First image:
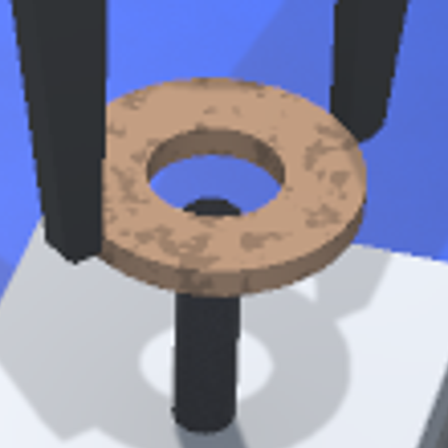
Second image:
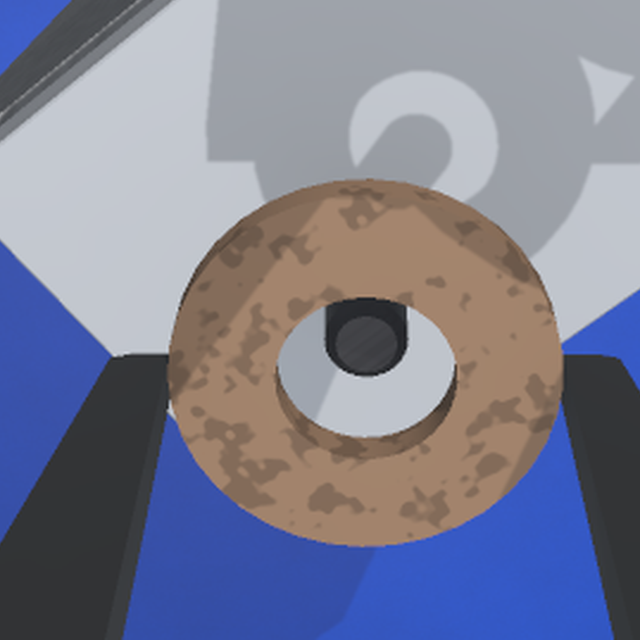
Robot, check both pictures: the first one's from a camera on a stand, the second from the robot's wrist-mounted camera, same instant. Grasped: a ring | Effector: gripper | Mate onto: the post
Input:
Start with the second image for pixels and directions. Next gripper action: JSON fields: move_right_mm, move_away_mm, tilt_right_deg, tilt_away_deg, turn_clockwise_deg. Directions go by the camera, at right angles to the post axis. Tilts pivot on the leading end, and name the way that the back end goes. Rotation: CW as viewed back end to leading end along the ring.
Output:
{"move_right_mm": 0.0, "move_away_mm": -0.5, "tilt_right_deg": 0, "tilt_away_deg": 0, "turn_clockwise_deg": 0}
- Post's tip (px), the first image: (211, 211)
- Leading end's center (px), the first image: (214, 199)
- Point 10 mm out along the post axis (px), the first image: (214, 144)
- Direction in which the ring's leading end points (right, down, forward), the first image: [-0.04, 0.66, 0.75]
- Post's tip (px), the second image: (366, 344)
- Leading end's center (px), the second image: (366, 359)
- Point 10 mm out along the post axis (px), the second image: (367, 394)
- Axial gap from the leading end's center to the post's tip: 2 mm
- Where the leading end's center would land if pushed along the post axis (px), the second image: (366, 349)
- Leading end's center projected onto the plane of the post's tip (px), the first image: (214, 214)
